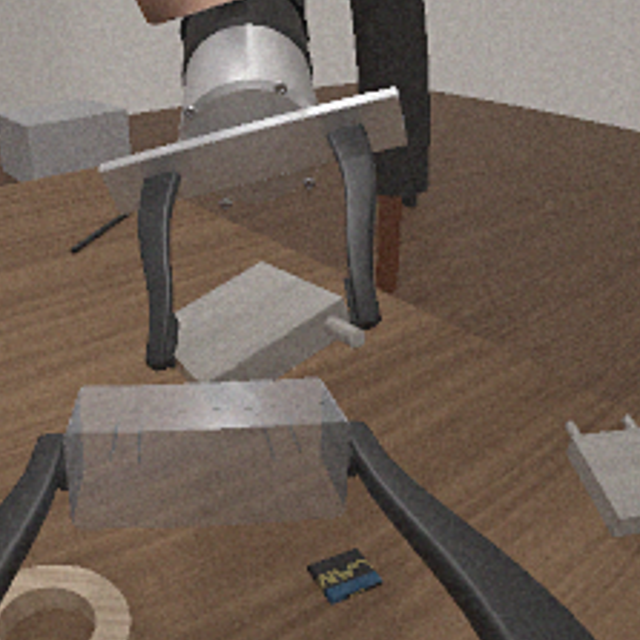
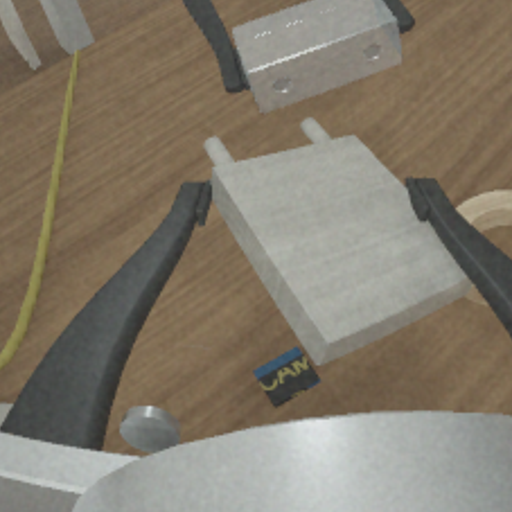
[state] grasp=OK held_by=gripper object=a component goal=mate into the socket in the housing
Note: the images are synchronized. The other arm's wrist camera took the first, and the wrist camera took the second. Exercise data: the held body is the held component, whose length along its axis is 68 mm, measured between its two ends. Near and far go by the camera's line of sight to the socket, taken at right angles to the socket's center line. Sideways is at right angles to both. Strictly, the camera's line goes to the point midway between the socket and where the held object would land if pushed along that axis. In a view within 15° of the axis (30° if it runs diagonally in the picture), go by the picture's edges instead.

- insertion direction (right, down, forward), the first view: [0.00, 0.16, -0.99]
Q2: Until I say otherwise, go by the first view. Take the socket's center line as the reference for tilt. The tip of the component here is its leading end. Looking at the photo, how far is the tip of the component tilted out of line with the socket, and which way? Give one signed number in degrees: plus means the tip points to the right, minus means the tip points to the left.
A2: 14°
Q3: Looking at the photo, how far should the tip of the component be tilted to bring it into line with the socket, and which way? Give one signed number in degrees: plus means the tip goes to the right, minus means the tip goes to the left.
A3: -14°
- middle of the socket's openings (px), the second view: (328, 68)
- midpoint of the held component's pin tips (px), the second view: (260, 132)
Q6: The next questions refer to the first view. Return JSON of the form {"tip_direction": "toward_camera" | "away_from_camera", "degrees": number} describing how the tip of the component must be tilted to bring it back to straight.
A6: {"tip_direction": "toward_camera", "degrees": 6}
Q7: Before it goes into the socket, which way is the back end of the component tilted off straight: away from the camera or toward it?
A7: The back end is tilted 6° toward the camera.
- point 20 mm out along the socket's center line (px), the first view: (197, 393)
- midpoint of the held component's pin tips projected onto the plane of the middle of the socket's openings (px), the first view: (324, 403)
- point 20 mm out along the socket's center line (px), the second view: (348, 111)
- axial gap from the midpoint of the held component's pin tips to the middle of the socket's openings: 1.94 cm
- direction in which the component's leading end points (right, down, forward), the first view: [0.26, 0.16, -0.95]
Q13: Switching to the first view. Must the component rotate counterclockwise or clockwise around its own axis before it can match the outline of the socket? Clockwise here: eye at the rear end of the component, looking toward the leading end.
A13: counterclockwise
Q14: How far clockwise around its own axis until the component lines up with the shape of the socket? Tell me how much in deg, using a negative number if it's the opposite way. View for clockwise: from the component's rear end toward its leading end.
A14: -26
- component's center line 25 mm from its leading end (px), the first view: (265, 344)
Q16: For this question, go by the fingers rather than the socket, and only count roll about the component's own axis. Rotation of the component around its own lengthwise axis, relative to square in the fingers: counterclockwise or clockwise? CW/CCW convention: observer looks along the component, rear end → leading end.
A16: clockwise
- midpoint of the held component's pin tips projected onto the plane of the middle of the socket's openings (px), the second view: (247, 88)
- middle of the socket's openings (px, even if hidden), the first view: (202, 426)
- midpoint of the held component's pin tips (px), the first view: (307, 373)
